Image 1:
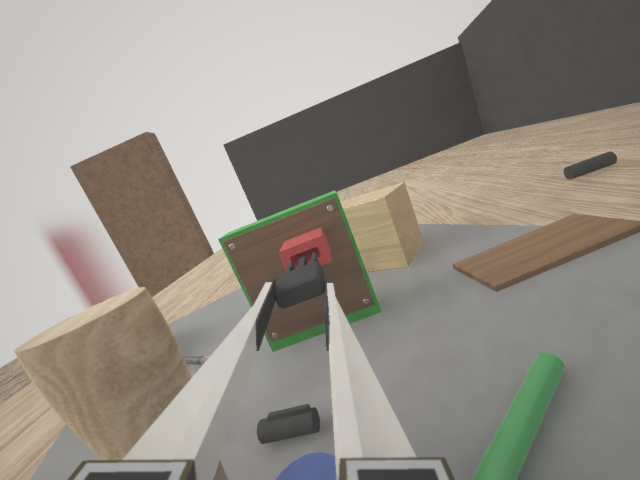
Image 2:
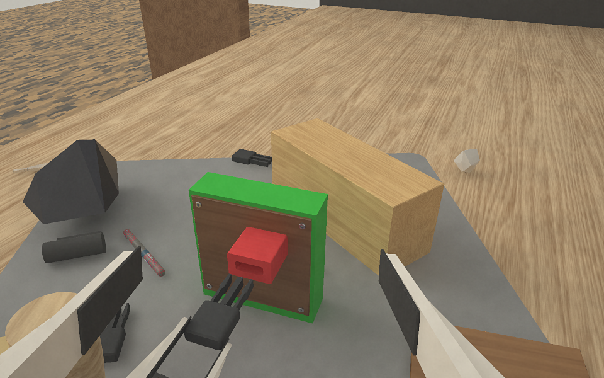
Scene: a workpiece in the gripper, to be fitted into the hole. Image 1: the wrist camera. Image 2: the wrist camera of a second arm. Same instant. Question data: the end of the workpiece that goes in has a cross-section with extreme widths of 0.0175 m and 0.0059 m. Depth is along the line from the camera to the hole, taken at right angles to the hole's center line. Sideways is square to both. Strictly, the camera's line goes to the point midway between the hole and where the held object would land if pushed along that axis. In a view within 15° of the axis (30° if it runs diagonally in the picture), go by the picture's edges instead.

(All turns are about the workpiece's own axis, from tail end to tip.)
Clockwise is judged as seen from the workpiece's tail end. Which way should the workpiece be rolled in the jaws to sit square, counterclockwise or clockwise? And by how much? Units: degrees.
22° clockwise
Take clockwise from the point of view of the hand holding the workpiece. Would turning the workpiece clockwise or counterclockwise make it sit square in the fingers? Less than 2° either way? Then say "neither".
Clockwise
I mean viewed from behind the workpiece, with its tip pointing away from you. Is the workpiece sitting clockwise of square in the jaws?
No
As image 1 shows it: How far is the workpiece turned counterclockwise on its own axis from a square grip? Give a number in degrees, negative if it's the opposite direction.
22
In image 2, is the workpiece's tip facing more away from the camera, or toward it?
Away
